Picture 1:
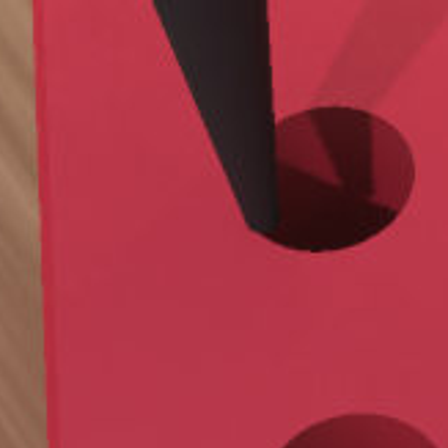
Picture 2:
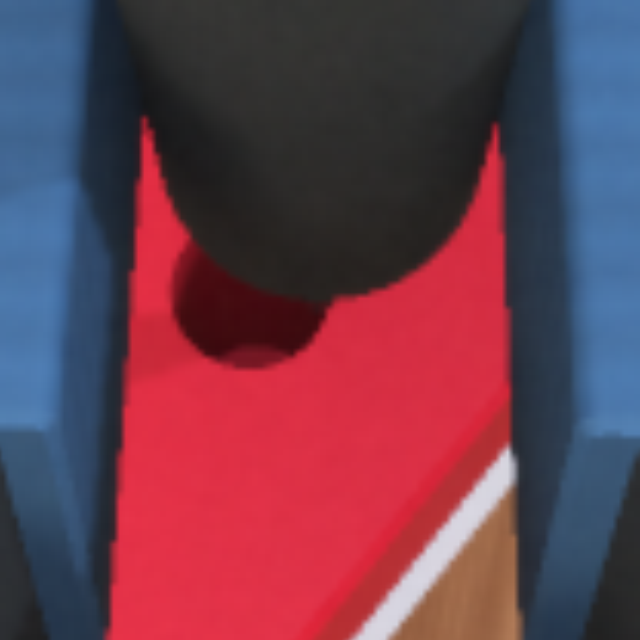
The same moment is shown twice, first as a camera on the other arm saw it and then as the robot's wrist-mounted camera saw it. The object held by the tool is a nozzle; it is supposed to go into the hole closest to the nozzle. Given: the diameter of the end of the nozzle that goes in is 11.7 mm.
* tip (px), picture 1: [263, 219]
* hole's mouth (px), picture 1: [325, 178]
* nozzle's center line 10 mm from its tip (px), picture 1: [239, 118]
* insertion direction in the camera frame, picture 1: [0.18, 0.42, 0.89]
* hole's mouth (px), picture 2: [250, 289]
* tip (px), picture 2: [319, 297]
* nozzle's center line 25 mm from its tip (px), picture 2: [320, 220]
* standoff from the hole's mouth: 0.0002 m
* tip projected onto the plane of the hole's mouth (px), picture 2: [319, 298]
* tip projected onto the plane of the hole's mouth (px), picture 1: [263, 221]
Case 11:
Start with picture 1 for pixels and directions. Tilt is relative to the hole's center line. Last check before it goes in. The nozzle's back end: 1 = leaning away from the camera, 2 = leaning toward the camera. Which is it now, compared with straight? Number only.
1
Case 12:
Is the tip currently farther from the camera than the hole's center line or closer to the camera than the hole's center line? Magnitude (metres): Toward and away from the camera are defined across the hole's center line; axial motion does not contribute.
0.0025 m closer
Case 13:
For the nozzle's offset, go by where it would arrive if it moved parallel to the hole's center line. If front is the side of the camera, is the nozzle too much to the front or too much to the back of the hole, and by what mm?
Too much to the front, 2.5 mm.
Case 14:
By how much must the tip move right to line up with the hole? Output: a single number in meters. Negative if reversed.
0.0046
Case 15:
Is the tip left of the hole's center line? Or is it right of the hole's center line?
left
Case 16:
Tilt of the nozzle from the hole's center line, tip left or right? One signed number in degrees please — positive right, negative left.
1
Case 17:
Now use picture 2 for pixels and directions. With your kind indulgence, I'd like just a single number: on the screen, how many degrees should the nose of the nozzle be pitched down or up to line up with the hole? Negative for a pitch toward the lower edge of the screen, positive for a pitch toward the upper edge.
-3°
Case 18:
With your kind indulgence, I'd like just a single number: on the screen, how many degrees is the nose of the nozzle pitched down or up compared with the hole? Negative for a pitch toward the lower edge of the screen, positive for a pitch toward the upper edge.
+3°
